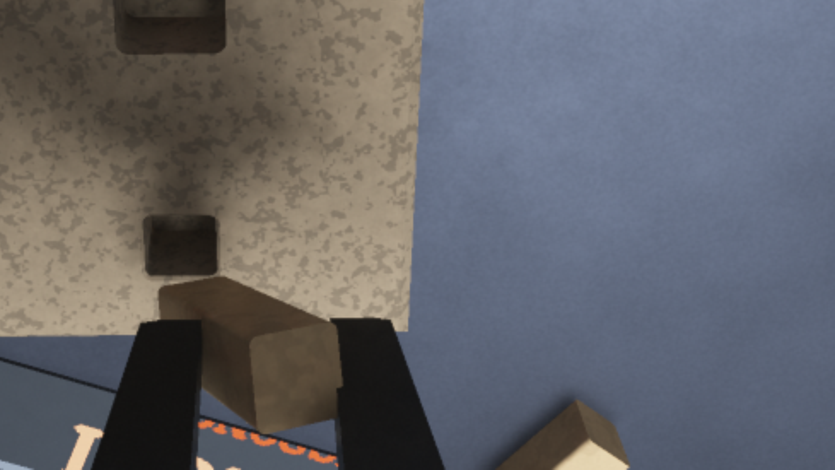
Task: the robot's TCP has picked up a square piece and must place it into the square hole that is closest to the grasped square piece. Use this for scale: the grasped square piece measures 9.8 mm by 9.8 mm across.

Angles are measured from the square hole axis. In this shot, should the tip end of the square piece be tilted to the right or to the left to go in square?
It should be tilted to the right.
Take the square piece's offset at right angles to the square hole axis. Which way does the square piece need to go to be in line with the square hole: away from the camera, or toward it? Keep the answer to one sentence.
It needs to go toward the camera.
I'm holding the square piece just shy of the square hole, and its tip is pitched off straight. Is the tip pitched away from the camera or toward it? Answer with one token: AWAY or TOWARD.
AWAY
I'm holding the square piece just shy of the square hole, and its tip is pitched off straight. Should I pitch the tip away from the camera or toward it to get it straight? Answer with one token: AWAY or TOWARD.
TOWARD
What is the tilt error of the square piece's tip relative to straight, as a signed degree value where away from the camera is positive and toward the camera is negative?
+31°
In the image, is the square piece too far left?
No
